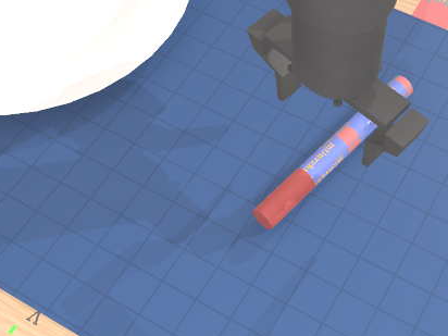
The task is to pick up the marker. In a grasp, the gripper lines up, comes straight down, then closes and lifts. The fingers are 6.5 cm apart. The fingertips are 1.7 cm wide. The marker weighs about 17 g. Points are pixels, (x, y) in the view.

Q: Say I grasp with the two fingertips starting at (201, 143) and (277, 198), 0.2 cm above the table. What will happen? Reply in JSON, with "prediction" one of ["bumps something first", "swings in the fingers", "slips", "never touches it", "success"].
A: {"prediction": "bumps something first"}
